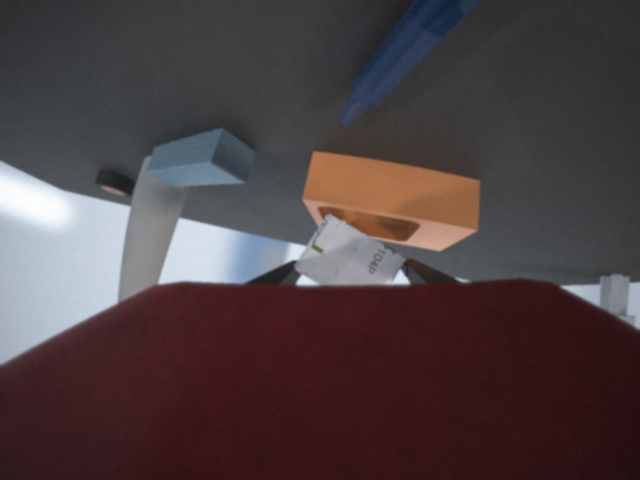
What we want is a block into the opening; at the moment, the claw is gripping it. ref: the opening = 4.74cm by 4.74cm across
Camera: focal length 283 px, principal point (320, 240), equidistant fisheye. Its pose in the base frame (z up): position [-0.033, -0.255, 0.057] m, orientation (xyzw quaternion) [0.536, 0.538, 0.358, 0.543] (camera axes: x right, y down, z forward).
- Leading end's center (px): (368, 243)
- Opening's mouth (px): (367, 226)
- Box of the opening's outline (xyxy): [315, 204, 423, 242]
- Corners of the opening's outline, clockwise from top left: (315, 204), (423, 223), (405, 242), (327, 228)
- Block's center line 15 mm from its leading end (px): (352, 268)
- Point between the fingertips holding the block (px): (352, 263)
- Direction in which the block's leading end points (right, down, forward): [0.54, -0.84, 0.08]
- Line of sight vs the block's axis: 81 deg
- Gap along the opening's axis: 7.9 mm
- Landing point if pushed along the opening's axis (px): (370, 228)
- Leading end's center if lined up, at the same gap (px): (364, 241)
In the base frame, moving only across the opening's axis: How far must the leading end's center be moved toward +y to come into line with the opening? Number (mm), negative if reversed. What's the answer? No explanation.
-1.6
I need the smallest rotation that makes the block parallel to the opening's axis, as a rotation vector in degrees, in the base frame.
[-21, 0, 0]
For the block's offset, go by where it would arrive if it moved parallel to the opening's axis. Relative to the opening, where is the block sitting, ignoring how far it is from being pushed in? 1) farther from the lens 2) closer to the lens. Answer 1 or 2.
1
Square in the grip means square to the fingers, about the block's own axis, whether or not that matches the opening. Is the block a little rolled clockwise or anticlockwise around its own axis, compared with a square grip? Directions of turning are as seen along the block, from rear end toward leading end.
Anticlockwise
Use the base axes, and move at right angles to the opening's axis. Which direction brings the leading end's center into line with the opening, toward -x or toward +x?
-x
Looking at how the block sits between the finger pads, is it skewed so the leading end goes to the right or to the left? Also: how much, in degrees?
33 deg right
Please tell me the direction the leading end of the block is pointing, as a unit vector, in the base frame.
[0.00, 0.36, -0.93]
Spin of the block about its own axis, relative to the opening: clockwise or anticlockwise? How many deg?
5 deg anticlockwise
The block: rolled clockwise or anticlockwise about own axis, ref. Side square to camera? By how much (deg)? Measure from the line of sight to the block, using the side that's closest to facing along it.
8 deg anticlockwise
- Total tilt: 21 deg
